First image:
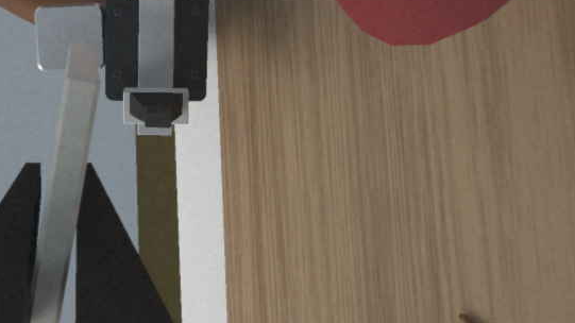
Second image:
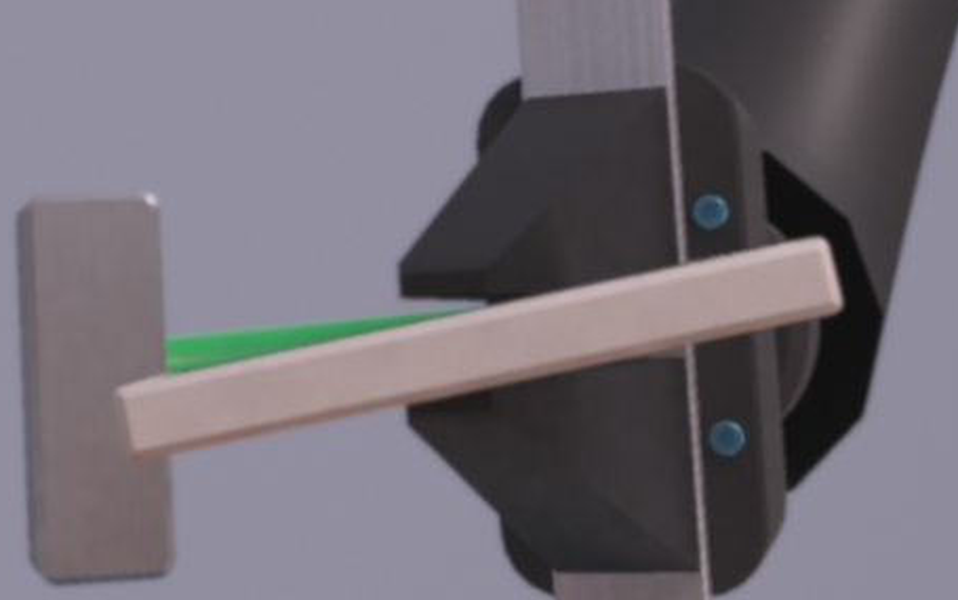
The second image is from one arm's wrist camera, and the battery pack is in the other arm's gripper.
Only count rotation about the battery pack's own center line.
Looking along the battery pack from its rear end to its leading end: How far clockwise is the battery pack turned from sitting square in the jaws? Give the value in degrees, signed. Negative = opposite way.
9
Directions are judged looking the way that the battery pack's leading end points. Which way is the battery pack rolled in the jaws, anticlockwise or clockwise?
clockwise
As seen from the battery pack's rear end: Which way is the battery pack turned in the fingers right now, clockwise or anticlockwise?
clockwise
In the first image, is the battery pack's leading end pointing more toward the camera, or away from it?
away
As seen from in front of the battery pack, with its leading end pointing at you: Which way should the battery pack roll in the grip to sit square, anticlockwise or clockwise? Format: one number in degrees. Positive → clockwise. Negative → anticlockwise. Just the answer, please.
9
